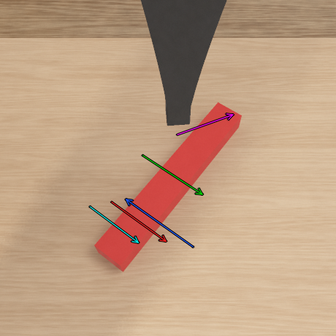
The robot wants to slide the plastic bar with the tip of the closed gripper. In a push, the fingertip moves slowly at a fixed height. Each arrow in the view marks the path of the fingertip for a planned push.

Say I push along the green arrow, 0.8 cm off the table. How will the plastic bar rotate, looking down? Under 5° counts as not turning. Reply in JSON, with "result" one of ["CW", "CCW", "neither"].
{"result": "CW"}
